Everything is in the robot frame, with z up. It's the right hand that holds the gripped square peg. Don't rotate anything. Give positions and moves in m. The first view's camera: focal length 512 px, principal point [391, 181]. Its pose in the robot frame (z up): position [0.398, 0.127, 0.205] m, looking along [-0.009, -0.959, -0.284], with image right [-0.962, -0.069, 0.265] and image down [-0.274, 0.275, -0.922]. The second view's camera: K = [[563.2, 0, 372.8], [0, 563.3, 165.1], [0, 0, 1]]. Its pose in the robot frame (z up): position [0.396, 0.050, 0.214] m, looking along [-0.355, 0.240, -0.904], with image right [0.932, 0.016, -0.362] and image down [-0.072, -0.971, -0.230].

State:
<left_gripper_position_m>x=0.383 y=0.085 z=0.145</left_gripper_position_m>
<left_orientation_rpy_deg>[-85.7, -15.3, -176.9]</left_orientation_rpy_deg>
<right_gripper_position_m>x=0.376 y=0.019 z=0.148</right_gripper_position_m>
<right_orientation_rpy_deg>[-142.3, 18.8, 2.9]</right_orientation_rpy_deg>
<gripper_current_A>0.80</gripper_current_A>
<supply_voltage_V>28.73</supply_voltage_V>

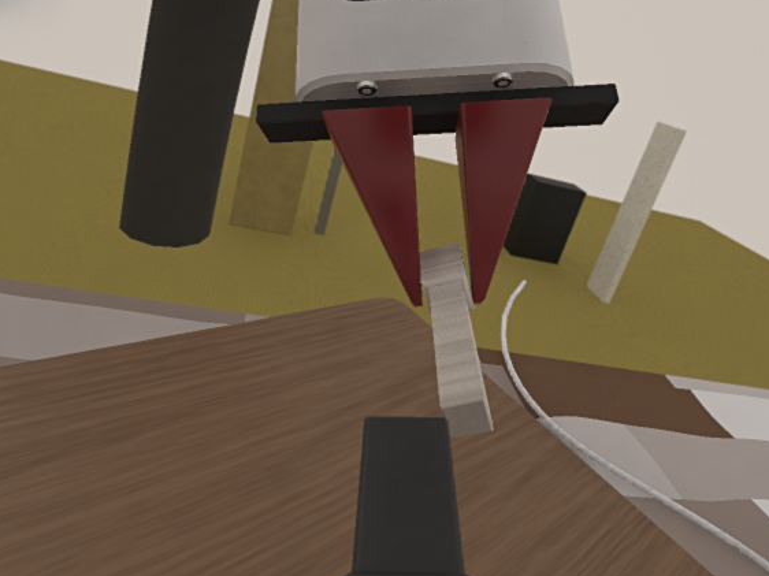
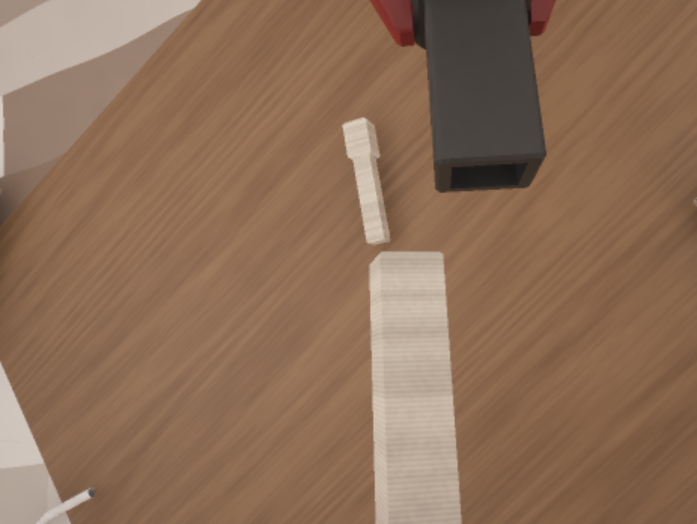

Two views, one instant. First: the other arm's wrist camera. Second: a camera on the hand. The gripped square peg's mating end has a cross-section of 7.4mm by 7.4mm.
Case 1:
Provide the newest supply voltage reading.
28.73 V
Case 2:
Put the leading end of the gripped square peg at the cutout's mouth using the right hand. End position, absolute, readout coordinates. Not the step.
x=0.386 y=0.028 z=0.148
